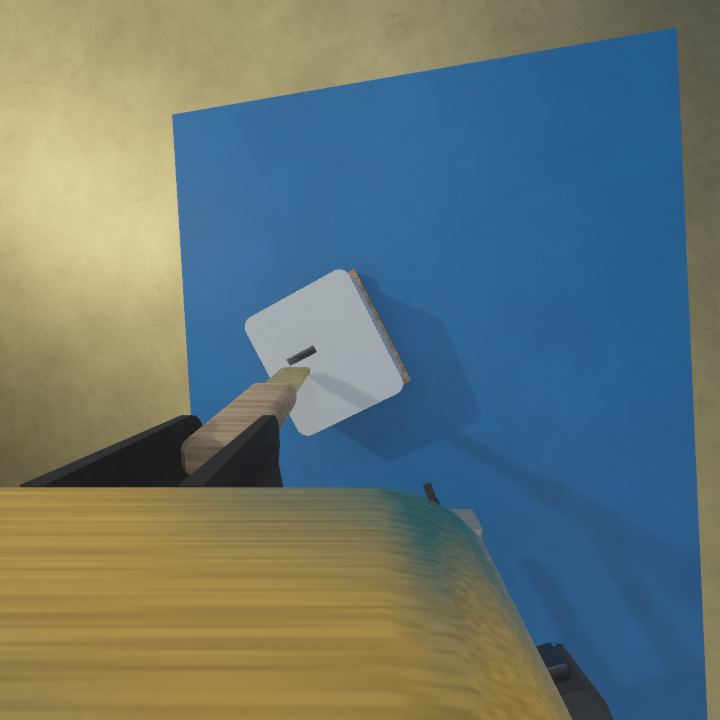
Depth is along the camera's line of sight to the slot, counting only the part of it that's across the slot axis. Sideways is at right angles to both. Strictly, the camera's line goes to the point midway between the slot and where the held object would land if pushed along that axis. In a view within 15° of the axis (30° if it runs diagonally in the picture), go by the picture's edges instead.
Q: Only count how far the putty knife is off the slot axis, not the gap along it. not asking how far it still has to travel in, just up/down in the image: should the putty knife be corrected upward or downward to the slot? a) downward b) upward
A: b
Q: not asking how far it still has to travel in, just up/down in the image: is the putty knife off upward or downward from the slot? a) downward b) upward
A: a
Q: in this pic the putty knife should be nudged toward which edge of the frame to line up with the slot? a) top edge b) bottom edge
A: a
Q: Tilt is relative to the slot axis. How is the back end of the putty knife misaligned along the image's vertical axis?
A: Tilted down
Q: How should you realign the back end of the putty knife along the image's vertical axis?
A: Tilt it up
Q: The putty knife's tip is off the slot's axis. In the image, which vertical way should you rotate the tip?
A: Down
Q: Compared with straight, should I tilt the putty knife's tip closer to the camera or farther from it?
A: Closer to the camera.
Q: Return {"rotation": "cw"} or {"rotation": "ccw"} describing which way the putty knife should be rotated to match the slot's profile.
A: {"rotation": "ccw"}
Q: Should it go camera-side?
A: Yes.
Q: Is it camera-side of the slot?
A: No.
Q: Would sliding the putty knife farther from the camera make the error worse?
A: Yes
